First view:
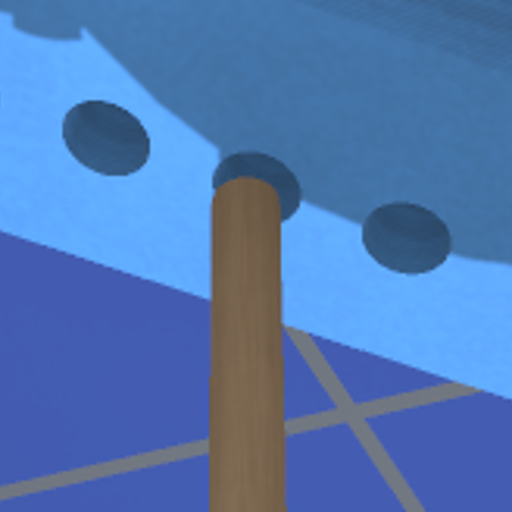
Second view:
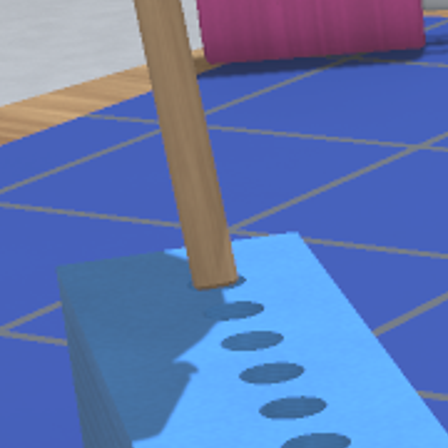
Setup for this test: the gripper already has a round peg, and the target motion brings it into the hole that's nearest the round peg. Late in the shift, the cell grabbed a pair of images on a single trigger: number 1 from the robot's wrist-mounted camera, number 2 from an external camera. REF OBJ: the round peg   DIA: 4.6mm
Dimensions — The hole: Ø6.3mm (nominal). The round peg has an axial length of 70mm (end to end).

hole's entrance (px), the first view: (256,189)
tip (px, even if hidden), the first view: (245,200)
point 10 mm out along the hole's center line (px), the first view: (221,290)
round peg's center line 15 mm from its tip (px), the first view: (246,364)
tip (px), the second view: (217,287)
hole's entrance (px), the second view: (233,310)
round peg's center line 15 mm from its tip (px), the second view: (186,140)
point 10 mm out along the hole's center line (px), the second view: (221,216)
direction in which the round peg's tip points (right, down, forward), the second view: [0.17, 0.96, 0.21]
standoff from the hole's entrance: 2.9 mm
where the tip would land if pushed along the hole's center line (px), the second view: (220,313)
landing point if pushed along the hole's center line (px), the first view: (255,172)
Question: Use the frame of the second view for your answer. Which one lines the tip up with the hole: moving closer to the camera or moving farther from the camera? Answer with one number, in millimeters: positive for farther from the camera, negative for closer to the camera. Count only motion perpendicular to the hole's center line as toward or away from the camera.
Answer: 0.6
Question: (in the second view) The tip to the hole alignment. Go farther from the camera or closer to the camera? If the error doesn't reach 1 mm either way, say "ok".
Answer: ok
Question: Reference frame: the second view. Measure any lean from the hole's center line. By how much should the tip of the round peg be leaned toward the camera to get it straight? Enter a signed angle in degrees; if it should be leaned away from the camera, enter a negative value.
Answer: -13°
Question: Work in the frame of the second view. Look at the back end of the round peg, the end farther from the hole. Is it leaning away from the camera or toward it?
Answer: Away
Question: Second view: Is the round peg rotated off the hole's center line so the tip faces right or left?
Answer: right
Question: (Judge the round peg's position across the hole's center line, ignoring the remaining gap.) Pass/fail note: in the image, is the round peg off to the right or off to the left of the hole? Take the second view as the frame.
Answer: Off to the left
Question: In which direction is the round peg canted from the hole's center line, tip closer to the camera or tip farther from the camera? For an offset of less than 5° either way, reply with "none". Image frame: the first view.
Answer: none
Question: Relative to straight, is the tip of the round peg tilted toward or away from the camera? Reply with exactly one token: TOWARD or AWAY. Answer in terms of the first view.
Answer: AWAY
